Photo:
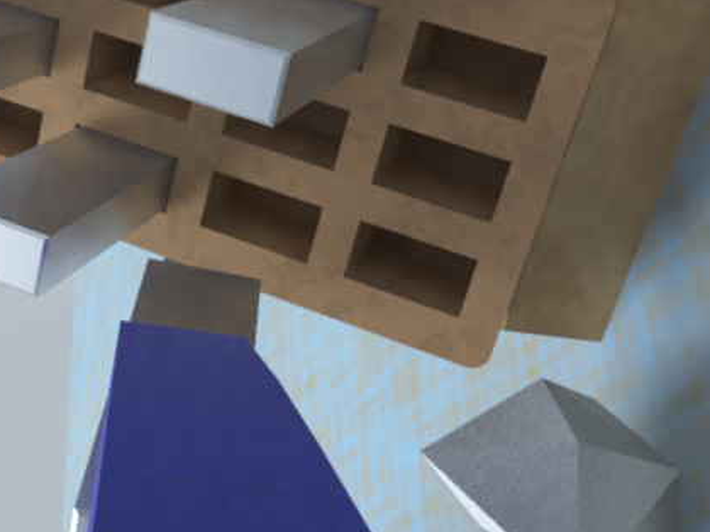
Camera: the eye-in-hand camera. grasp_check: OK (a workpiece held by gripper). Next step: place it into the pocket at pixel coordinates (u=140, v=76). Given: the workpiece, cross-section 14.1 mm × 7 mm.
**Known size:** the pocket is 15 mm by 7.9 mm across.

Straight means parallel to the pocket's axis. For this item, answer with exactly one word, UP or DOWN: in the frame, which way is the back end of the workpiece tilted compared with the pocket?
DOWN
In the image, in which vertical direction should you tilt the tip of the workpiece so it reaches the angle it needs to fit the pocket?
Down
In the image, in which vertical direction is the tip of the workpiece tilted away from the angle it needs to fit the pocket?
Up
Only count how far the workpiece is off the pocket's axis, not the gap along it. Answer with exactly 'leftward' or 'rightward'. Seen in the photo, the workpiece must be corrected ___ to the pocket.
leftward
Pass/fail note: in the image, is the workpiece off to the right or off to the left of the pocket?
Off to the right
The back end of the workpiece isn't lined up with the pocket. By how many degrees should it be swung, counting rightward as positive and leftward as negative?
-15°
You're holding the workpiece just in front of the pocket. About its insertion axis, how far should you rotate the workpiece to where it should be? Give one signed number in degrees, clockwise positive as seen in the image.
+3°
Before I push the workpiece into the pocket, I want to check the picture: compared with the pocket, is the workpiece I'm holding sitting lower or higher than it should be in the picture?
lower
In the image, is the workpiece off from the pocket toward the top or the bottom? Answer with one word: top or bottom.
bottom
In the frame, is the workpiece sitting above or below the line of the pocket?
Below
